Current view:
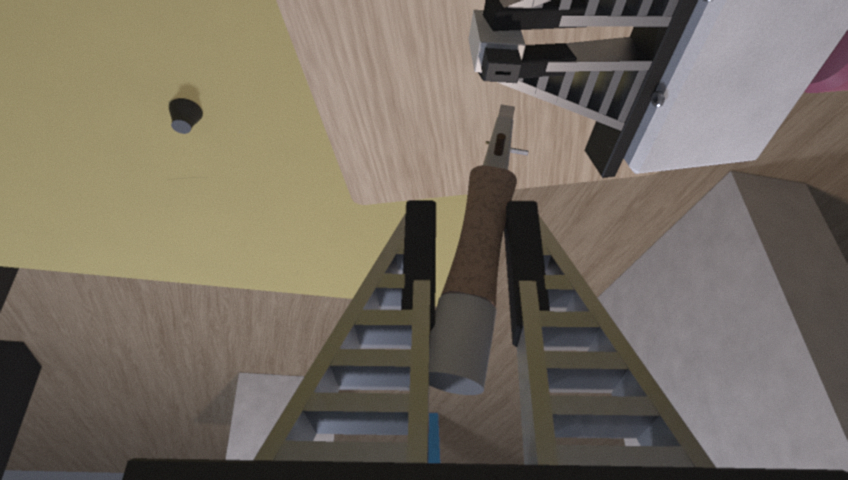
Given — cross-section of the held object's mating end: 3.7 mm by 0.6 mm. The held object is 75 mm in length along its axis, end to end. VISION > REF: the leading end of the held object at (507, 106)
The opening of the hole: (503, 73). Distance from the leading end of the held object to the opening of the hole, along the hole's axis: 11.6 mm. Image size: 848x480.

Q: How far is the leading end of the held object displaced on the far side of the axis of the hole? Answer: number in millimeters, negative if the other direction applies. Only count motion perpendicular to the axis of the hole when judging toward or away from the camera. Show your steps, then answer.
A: Tip at (507, 106), hole at (503, 73)
Gap along the axis ≈ 11.6 mm
Pushed straight in, it lands at (501, 79)
Its miss has a component of 5.6 px away from the camera
Scale that way ≈ 3.26 px/mm
Offset = 5.6 / 3.26 = 1.7 mm
Answer: 1.7
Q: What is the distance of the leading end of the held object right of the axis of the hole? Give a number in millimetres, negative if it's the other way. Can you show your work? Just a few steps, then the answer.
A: Tip at (507, 106), hole at (503, 73)
Gap along the axis ≈ 11.6 mm
Pushed straight in, it lands at (501, 79)
Its miss has a component of 2.9 px left
Scale that way ≈ 3.94 px/mm
Offset = 2.9 / 3.94 = 0.7 mm
Answer: -0.7
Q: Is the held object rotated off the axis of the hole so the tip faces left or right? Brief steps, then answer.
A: Tip at (507, 106)
50 mm back along its center line: (475, 265)
If it were straight, that would be at (544, 264)
The difference has a component of 67.3 px left
At about 5.24 px/mm, that's 67.3 / 5.24 = 12.8 mm
Its tail end leans asin(12.8 / 50) = 15° that way, so its tip points right
Answer: right
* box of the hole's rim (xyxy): [494, 70, 511, 75]
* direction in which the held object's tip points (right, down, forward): [0.21, -0.76, 0.61]
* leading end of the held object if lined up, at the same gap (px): (509, 100)
